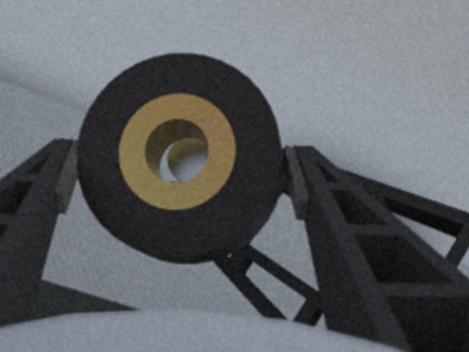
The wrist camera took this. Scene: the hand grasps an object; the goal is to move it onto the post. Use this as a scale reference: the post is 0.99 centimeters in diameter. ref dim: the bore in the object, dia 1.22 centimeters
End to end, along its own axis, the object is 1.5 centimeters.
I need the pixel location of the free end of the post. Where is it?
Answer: (190, 159)

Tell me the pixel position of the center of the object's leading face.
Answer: (189, 167)

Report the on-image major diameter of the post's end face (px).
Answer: 47

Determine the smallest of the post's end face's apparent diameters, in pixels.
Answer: 45

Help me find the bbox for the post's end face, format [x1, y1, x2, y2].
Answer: [167, 136, 213, 182]

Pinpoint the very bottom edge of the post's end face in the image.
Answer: (190, 182)

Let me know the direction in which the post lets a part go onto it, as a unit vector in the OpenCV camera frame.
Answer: [0.14, 0.32, 0.94]

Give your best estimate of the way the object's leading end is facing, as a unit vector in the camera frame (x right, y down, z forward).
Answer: [0.16, 0.34, 0.93]

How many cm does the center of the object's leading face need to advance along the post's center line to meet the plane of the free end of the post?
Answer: Unclear when looking along the axis: about 0.00 to 0.90 cm. A side view would help.

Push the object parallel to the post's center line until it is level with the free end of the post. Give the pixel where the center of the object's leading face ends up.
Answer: (191, 170)

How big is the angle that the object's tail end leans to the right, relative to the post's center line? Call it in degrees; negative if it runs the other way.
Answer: -1

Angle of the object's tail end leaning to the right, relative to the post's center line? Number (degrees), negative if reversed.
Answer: -1

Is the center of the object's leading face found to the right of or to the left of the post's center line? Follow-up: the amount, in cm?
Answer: 0.04 cm right

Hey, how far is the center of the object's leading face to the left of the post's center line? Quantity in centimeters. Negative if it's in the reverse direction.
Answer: -0.04

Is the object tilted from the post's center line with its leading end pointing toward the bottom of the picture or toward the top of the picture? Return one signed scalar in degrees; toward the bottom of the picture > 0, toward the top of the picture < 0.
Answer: 1

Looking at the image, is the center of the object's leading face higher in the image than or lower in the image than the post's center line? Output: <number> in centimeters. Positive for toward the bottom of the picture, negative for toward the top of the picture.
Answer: 0.24
